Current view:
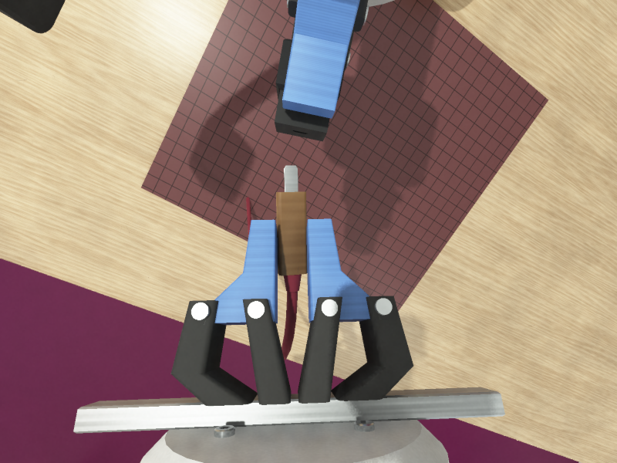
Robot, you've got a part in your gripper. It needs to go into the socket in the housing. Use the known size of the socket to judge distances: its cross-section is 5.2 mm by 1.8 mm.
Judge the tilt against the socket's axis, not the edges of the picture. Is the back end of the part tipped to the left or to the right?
right
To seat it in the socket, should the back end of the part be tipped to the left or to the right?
left
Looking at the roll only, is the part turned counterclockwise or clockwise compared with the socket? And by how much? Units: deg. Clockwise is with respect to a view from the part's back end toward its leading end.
Can't tell exactly from this view: somewhere between 20° clockwise and 14° counterclockwise. I'd look again from closer, or from another side.
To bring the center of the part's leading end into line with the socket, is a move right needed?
yes
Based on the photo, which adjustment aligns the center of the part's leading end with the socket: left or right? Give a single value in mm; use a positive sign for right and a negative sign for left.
1.1
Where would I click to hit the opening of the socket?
(300, 132)
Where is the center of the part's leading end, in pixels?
(290, 165)
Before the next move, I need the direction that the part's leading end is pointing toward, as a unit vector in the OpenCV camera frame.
[-0.01, -0.99, -0.11]
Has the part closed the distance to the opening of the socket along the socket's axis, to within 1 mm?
no
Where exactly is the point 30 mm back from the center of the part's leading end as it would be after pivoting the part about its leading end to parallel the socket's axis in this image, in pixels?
(274, 253)
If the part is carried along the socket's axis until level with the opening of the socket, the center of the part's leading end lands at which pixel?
(296, 132)
